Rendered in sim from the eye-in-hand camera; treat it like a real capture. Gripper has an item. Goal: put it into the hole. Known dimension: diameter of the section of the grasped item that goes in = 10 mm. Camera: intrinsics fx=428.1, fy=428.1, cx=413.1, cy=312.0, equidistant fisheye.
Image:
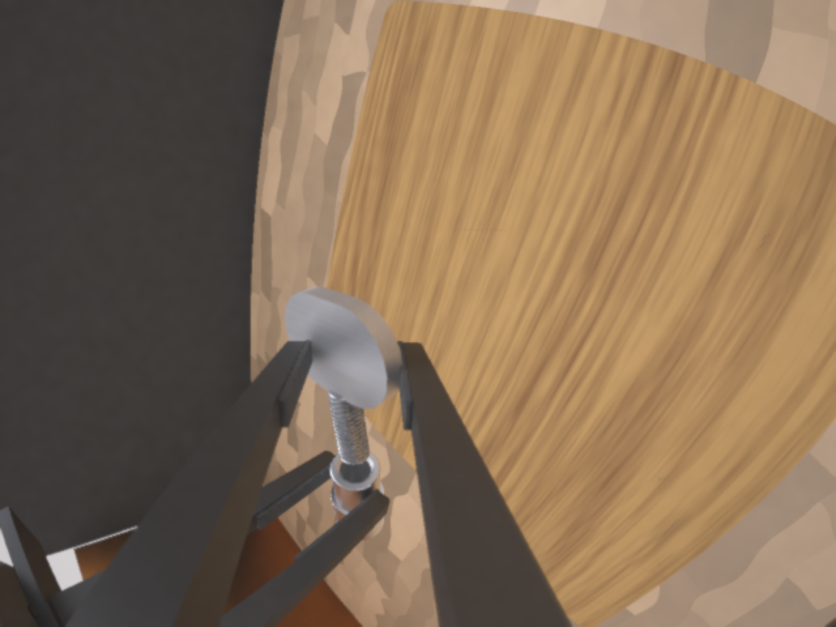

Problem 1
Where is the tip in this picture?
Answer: (354, 454)
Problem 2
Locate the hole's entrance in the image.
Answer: (355, 467)
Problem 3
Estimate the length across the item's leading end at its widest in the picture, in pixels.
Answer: 30
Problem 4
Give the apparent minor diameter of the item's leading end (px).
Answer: 20
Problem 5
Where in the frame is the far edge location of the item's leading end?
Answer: (354, 445)
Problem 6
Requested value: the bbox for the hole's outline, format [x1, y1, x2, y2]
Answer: [339, 454, 370, 481]
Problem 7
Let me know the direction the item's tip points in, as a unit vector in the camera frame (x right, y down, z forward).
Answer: [0.04, 0.91, 0.41]
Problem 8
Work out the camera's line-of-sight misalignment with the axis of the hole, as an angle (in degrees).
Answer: 30
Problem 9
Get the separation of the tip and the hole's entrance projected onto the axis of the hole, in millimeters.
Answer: 5.0
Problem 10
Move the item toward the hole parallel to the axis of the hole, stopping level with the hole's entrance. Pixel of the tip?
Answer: (355, 462)
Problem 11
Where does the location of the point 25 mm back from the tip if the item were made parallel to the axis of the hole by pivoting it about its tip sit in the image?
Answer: (351, 407)
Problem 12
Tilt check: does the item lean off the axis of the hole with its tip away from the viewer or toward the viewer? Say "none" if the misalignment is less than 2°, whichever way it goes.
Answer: Toward
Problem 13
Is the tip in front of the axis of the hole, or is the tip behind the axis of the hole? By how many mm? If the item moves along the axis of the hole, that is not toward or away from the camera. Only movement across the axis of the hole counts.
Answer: 1.9 mm behind
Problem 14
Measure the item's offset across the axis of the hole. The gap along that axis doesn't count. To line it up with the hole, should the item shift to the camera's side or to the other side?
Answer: the camera's side
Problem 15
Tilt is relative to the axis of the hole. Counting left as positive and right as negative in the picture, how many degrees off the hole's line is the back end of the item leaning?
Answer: 3°
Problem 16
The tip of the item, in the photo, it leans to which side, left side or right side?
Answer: right
